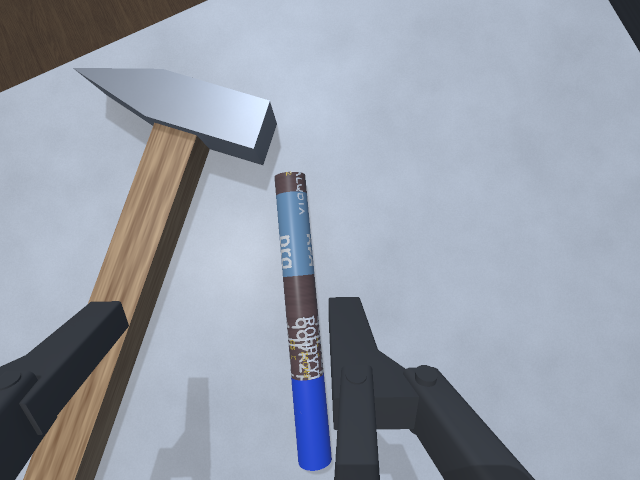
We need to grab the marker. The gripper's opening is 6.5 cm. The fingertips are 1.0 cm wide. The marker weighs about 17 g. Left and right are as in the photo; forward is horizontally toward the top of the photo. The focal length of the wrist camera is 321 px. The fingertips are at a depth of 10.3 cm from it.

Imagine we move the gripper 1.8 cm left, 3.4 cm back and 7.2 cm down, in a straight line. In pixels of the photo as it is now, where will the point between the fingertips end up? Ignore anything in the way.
[230, 358]

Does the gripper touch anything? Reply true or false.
true

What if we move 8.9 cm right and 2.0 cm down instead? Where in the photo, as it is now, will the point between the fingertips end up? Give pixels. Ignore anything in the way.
[476, 305]

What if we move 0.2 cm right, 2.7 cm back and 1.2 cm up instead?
[217, 417]

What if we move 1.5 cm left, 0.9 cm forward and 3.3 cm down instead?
[215, 279]

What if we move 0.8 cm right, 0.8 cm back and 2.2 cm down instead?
[264, 324]
